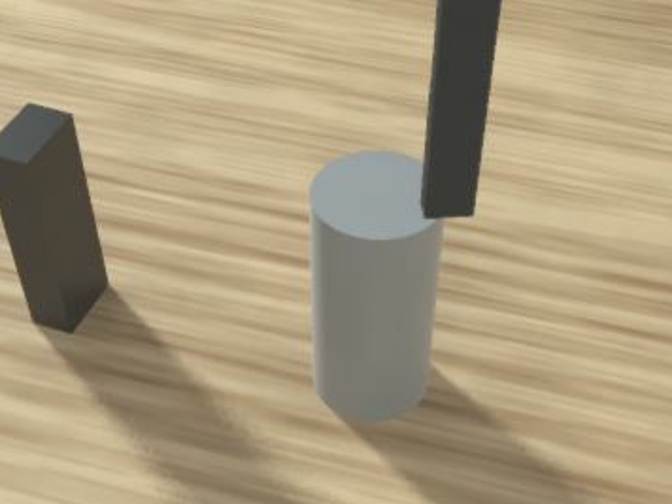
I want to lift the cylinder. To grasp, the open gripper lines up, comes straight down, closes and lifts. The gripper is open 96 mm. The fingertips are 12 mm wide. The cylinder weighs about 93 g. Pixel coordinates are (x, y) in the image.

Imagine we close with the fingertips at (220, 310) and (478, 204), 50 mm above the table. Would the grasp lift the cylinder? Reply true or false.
true
